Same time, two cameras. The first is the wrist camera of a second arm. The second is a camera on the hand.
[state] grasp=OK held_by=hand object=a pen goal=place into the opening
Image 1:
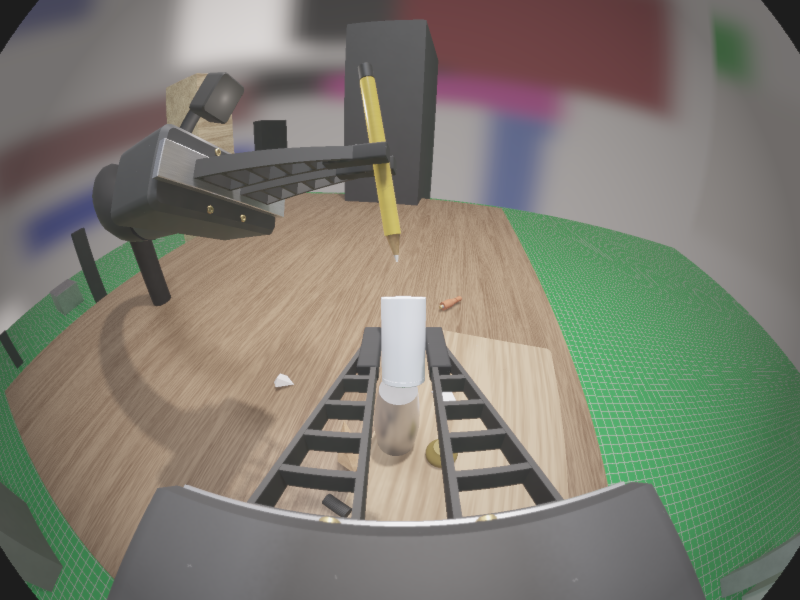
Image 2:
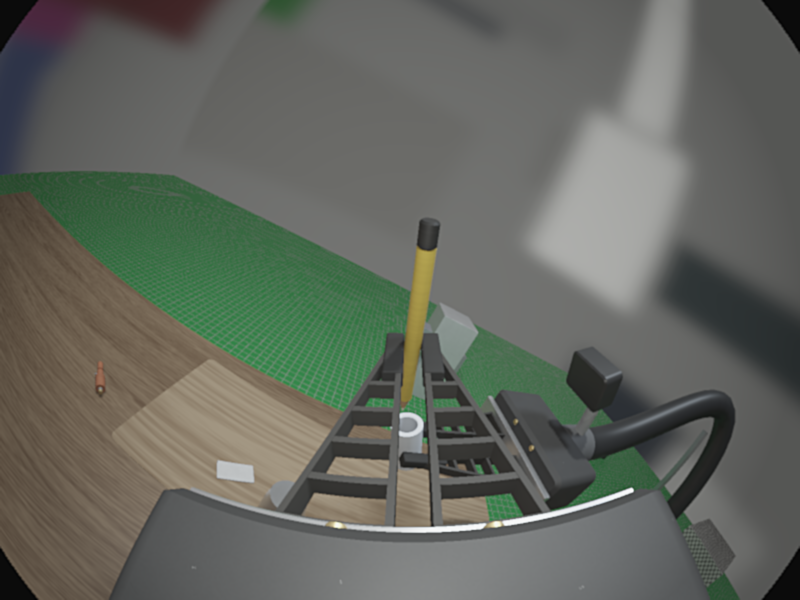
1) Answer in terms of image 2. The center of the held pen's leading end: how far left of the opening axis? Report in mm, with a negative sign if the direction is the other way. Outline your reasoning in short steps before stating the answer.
Leading end at x=402, y=409, opening at x=406, y=424
Gap along the axis ≈ 18.9 mm
Pushed straight in, it lands at x=402, y=428
Its miss has a component of 3.9 px left
Scale that way ≈ 1.42 px/mm
Offset = 3.9 / 1.42 = 2.7 mm
Answer: +2.7
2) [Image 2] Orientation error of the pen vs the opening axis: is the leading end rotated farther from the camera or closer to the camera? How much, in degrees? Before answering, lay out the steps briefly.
Leading end at x=402, y=409
50 mm back along its center line: x=411, y=355
If it were straight, that would be at x=402, y=347
The difference has a component of 7.3 px closer to the camera
At about 1.0 px/mm, that's 7.3 / 1.0 = 7.3 mm
Its tail end leans asin(7.3 / 50) = 8° that way, so its leading end points farther from the camera
Answer: 8° farther
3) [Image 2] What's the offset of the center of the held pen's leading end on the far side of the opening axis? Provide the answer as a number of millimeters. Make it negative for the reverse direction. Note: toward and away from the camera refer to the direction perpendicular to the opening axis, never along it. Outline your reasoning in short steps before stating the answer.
Image 2: leading end at x=402, y=409, opening at x=406, y=424
Image 1: leading end at x=397, y=262, opening at x=403, y=297
Let g be the gap along the axis, d the offset away from image 2's camera, and s the offset to the right in image 2
s ≈ -2.8 mm
In image 2 it looks 9.7 mm out along the axis: 0.67 g + 0.75 d + 0.01 s = 9.7
In image 1 it looks 19.0 mm out along the axis: 1.0 g - 0.01 d - 0.05 s = 19.0
Solving: g = 18.8 mm, d = -3.8 mm
Answer: -3.8
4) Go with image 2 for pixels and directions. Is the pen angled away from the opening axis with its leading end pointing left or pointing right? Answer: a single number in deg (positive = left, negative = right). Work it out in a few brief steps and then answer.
Leading end at x=402, y=409
50 mm back along its center line: x=411, y=355
If it were straight, that would be at x=402, y=347
The difference has a component of 8.8 px right
At about 1.8 px/mm, that's 8.8 / 1.8 = 4.9 mm
Its tail end leans asin(4.9 / 50) = 6° that way, so its leading end points left
Answer: +6
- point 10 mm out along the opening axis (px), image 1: x=403, y=278
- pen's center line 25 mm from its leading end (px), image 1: x=389, y=216
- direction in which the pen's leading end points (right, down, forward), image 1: [0.16, 0.98, 0.13]
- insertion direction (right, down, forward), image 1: [0.00, 1.00, 0.06]
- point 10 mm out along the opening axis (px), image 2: x=406, y=414
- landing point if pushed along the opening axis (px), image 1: x=397, y=297
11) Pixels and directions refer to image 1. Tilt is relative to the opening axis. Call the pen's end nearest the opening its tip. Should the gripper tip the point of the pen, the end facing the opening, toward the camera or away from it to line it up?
Toward the camera
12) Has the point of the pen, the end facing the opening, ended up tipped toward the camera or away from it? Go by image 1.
Away from it
